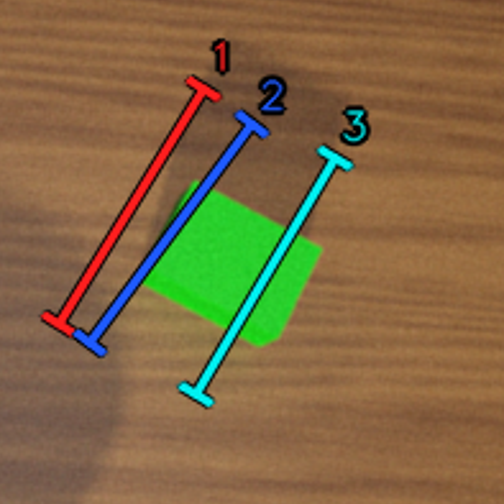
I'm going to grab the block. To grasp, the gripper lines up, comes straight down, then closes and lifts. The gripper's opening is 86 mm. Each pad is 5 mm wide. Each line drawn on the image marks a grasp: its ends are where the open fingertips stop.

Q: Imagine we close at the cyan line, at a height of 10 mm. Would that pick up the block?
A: Yes.
